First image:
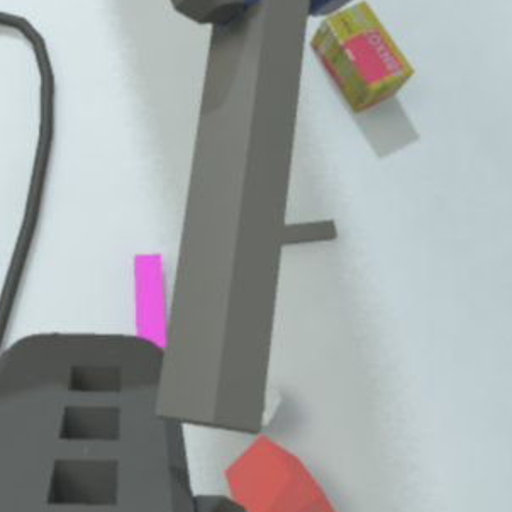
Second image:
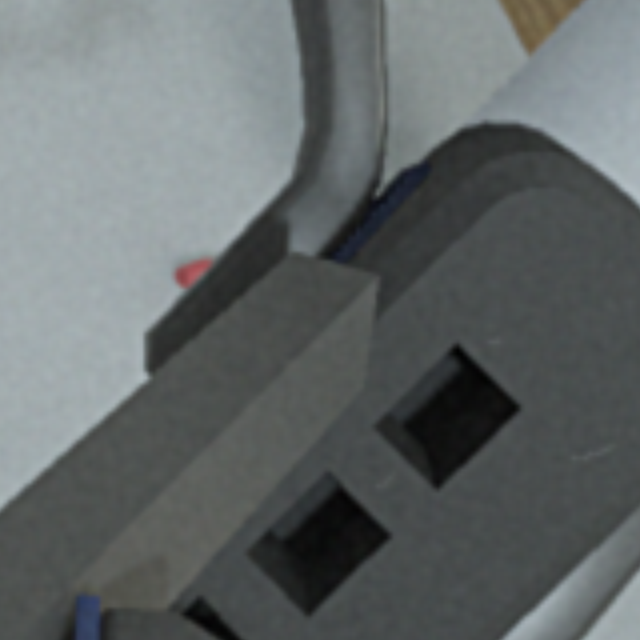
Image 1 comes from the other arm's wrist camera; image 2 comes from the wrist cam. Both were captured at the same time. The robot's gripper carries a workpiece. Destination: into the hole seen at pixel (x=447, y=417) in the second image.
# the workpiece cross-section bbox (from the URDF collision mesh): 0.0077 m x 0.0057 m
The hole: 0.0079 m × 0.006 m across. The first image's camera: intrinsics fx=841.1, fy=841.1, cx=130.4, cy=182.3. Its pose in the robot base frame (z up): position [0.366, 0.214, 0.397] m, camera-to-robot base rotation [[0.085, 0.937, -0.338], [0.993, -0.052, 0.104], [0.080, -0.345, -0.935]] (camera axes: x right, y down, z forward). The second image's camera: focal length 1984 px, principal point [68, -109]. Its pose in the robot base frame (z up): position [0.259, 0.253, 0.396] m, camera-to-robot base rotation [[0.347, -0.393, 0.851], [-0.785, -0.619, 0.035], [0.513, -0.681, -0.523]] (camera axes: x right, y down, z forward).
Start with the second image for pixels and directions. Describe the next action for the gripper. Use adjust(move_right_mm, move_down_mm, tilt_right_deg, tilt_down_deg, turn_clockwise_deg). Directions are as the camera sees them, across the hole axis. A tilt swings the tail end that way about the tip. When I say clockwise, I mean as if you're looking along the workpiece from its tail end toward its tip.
adjust(7.7, 7.4, 23, -11, 35)

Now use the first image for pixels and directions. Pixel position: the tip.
[206, 426]

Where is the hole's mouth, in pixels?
[84, 481]

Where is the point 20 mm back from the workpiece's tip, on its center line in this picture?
[234, 210]

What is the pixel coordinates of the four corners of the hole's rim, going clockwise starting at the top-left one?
[54, 459], [118, 460], [116, 505], [46, 503]

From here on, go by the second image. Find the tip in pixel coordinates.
[330, 316]

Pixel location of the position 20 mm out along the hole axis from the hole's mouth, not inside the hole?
[478, 503]

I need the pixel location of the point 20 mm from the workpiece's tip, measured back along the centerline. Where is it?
[198, 448]

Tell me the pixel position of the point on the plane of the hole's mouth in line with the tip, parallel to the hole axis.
[328, 301]

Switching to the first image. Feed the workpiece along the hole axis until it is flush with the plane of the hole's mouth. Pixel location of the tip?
[204, 483]

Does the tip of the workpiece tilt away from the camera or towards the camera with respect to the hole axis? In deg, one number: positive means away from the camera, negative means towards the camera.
-25

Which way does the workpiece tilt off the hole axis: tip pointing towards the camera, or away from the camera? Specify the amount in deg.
25 deg towards
